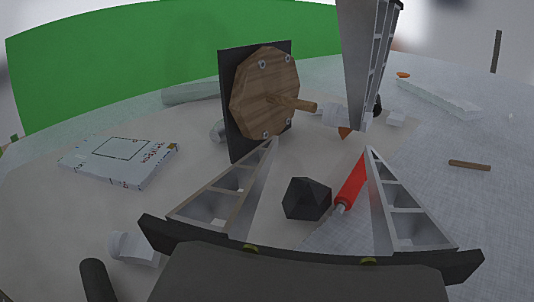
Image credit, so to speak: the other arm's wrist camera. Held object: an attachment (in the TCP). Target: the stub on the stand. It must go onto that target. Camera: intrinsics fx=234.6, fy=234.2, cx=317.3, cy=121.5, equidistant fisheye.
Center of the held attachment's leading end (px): (326, 113)
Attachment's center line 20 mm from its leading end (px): (354, 119)
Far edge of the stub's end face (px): (317, 108)
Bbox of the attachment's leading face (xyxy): [321, 101, 331, 125]
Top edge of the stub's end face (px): (316, 102)
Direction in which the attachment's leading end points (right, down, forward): [-0.90, -0.20, 0.38]
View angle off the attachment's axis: 70 deg
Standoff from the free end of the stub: 10 mm
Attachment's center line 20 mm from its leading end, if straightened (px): (353, 119)
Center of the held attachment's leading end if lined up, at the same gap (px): (327, 110)
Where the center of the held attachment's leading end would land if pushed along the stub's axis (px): (314, 110)
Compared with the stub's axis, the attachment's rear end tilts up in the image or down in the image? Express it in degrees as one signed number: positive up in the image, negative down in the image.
+1
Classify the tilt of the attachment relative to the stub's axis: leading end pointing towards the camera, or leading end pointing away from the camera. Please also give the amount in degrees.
3 deg towards
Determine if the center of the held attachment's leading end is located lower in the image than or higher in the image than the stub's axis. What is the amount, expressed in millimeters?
2 mm lower
